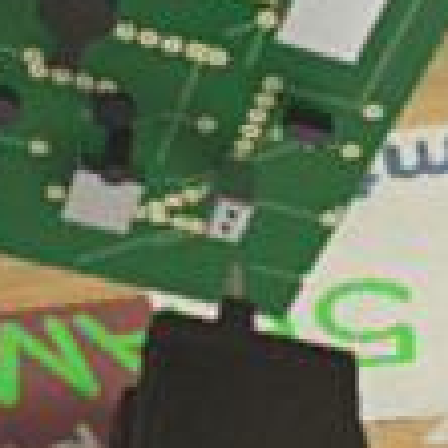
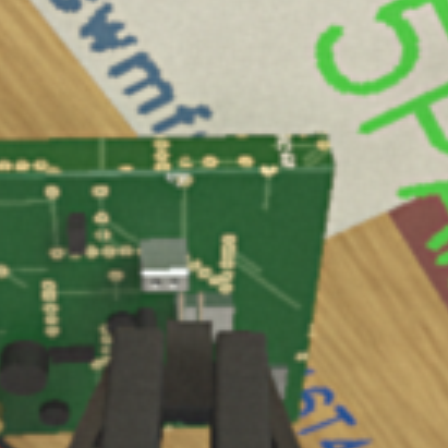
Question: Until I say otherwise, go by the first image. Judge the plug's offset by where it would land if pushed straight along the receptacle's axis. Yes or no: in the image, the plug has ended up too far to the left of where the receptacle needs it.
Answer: No
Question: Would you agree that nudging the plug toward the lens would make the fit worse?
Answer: No
